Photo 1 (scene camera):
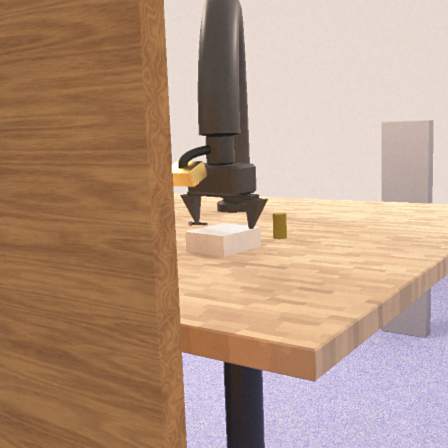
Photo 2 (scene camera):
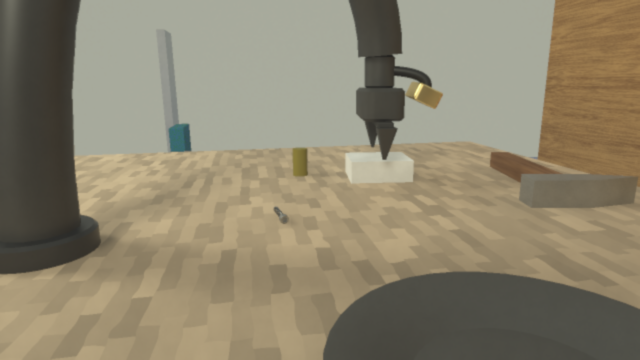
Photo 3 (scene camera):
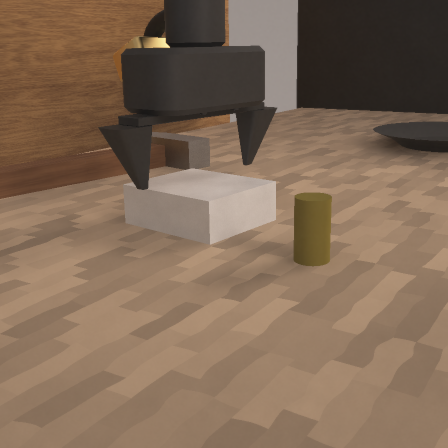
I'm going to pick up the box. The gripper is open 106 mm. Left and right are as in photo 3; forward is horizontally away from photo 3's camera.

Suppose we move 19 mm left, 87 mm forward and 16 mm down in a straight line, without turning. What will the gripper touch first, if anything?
The box
